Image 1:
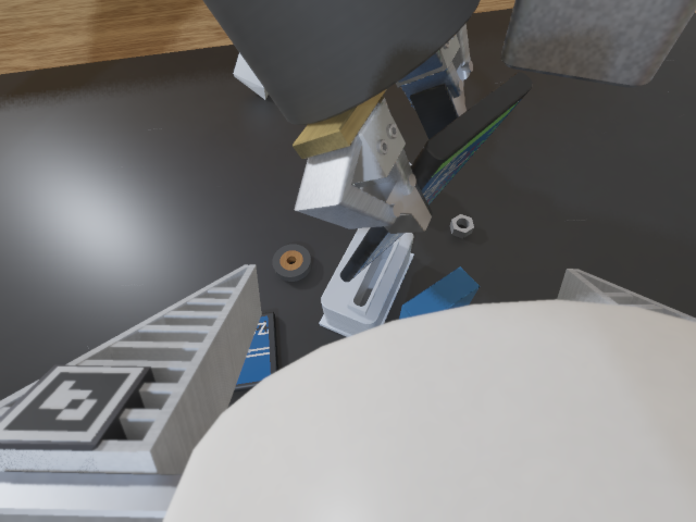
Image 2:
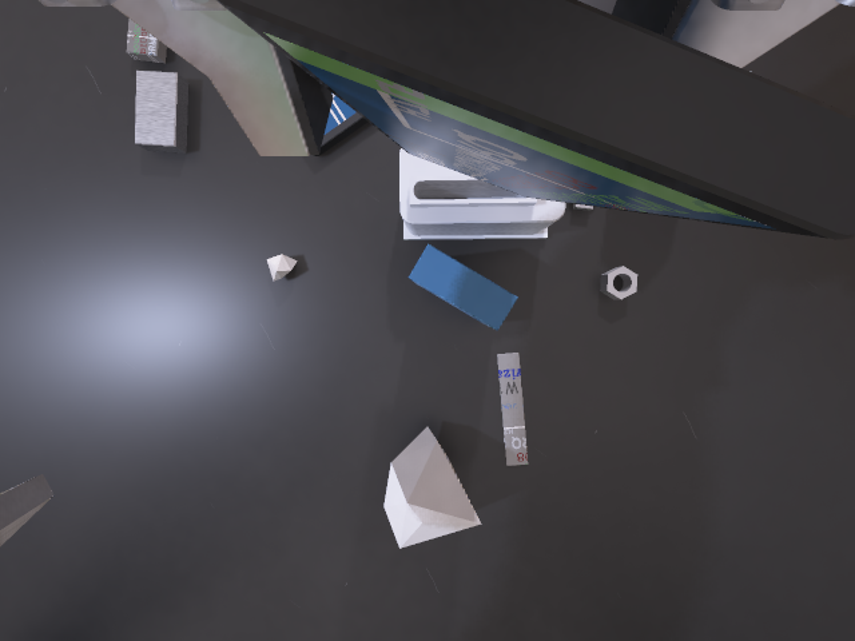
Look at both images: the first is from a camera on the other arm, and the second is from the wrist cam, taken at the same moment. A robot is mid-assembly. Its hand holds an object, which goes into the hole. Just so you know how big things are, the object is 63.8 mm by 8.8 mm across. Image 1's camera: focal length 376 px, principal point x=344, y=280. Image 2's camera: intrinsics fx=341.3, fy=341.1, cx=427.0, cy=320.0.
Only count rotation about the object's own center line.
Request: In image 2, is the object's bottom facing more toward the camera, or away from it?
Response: away
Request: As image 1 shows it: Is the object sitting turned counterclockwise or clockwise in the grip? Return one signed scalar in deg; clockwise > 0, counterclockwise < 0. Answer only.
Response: 19
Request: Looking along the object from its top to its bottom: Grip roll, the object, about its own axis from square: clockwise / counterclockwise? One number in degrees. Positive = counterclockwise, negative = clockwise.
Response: -19
